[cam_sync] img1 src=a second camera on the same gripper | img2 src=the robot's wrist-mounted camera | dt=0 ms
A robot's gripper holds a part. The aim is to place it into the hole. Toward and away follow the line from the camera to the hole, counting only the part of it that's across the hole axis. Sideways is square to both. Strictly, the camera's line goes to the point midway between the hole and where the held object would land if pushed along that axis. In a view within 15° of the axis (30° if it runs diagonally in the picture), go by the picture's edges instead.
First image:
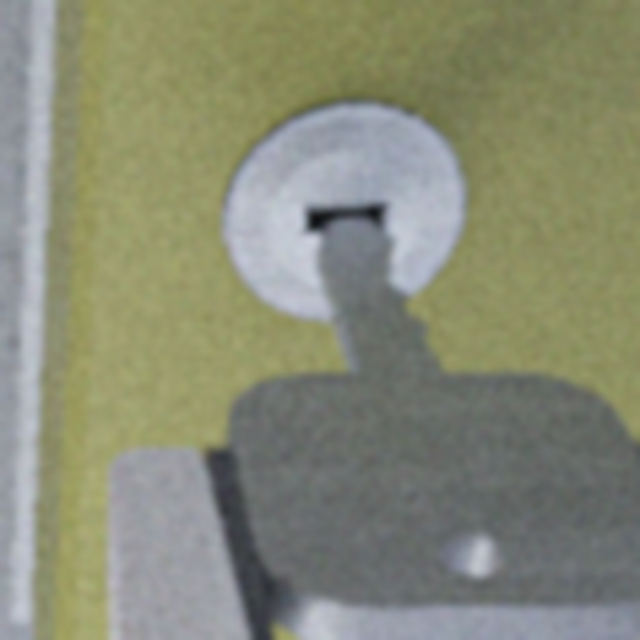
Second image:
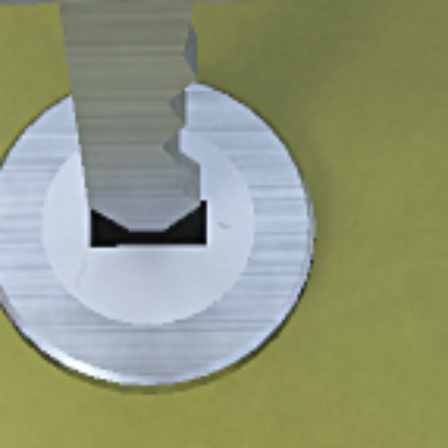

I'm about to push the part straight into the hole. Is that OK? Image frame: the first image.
Yes. It's lined up and straight, so guide it straight in.

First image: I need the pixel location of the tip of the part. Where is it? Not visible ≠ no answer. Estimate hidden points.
[349, 232]

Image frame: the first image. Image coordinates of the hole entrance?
[345, 219]

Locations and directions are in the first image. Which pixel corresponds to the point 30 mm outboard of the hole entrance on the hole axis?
[418, 428]

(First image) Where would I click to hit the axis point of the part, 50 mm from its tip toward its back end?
[485, 624]

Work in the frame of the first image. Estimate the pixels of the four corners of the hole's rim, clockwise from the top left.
[305, 204], [390, 203], [385, 234], [301, 235]

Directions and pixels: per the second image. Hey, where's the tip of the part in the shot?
[147, 210]

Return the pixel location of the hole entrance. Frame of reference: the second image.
[148, 223]

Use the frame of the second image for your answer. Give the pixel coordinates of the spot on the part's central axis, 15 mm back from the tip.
[136, 68]

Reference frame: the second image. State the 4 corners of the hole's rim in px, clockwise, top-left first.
[89, 201], [206, 200], [207, 245], [89, 247]

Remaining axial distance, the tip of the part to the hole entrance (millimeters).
1.9 mm

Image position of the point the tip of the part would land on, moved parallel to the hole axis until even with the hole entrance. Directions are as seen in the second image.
[148, 225]

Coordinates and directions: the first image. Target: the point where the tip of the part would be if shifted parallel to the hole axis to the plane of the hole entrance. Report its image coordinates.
[345, 220]
